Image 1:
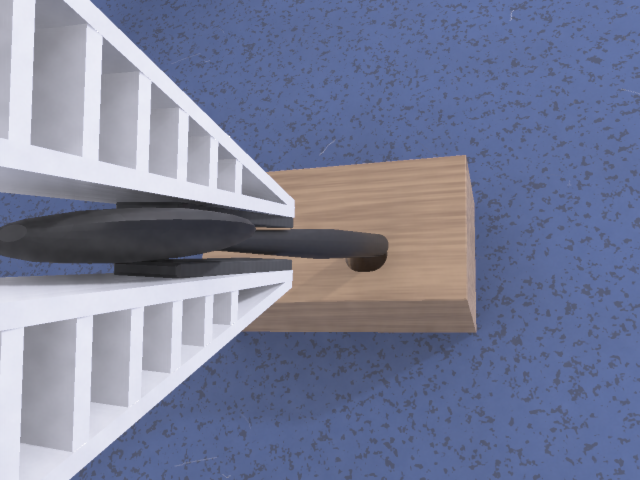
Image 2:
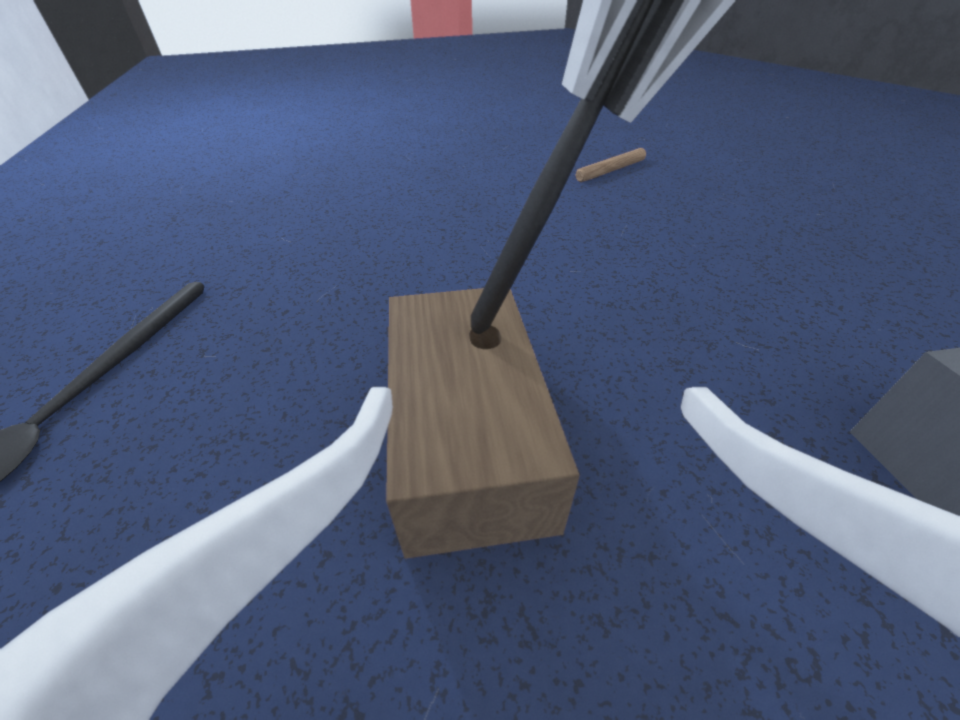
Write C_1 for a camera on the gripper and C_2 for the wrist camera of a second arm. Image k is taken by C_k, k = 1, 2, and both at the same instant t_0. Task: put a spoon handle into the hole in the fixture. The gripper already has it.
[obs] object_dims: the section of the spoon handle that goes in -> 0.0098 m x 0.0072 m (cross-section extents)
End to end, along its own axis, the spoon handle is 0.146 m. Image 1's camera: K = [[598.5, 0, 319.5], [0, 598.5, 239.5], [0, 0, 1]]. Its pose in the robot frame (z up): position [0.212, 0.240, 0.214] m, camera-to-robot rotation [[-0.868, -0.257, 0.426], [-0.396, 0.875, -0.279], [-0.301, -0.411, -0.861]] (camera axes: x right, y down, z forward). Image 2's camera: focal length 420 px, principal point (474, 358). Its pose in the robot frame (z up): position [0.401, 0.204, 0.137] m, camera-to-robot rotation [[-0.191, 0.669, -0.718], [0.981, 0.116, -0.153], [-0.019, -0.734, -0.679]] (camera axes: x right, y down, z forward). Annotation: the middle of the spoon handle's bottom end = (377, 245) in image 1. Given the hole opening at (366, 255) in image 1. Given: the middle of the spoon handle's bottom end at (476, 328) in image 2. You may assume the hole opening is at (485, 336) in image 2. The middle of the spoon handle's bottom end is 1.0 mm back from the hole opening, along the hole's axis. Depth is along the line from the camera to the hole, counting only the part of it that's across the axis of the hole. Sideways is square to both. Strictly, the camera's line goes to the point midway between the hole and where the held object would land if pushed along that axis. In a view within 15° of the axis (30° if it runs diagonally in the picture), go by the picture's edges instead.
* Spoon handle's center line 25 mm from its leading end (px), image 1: (355, 245)
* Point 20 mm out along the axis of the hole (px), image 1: (350, 229)
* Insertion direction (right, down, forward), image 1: [0.30, 0.41, 0.86]
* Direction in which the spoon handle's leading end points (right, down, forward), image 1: [0.34, 0.02, 0.94]
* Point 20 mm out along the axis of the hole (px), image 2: (485, 291)
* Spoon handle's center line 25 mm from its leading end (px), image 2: (503, 274)
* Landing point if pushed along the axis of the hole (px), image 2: (476, 331)
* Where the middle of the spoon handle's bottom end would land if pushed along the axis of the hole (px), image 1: (377, 247)

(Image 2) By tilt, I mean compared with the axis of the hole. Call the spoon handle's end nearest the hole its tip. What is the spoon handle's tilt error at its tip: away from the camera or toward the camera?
The tip is off by 2° toward the camera.

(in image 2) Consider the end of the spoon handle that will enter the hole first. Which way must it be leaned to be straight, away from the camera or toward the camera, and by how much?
Away from the camera, 2°

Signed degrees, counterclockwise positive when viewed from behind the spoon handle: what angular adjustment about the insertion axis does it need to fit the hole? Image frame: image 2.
-6

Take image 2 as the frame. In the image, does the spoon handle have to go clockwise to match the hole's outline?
Yes.

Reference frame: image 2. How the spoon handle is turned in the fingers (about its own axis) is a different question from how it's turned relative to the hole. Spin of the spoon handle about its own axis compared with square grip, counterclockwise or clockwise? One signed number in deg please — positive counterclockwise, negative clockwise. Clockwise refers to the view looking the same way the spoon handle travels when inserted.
10

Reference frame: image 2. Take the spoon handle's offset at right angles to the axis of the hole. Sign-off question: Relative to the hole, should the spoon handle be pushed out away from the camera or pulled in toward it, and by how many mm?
In toward the camera, 3.4 mm

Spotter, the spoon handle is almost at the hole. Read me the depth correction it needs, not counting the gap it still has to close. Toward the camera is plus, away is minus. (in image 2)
+3.4 mm

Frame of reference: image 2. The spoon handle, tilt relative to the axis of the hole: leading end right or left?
Left

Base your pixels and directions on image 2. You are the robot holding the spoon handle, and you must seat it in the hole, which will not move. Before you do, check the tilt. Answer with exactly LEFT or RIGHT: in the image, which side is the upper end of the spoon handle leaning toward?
RIGHT
